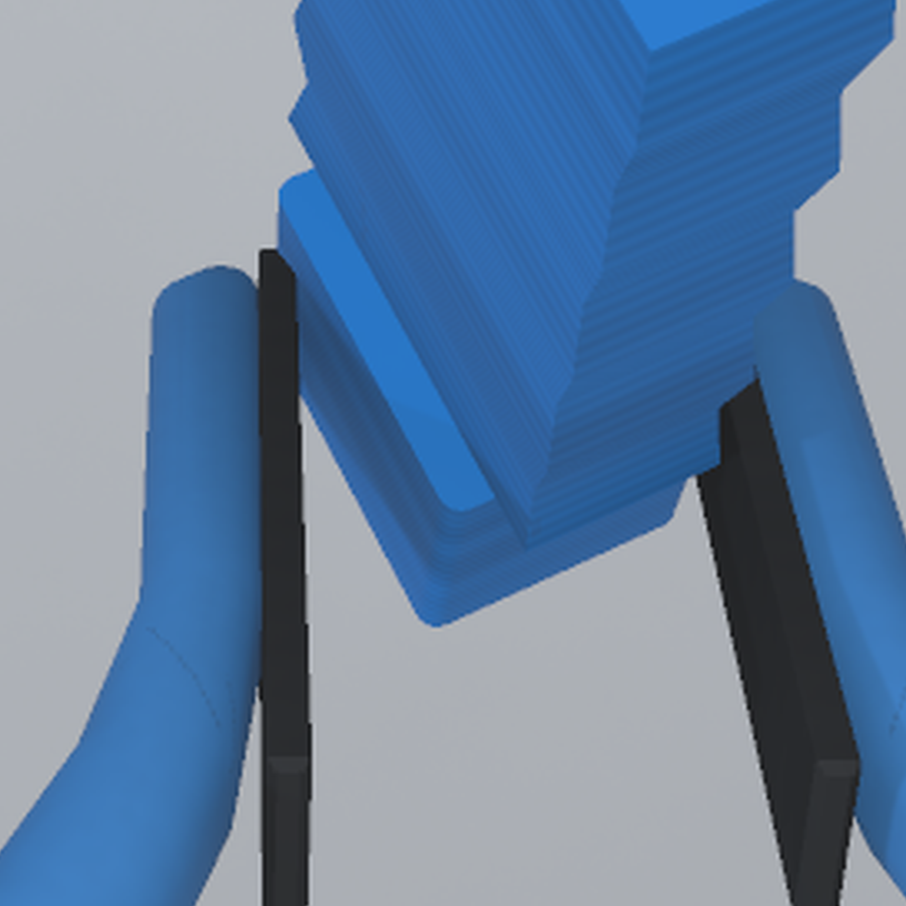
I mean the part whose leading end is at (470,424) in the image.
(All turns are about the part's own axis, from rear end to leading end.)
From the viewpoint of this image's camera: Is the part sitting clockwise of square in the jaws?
No

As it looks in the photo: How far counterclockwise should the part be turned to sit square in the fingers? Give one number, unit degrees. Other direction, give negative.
-26

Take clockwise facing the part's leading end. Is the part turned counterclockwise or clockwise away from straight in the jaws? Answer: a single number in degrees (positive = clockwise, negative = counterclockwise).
26
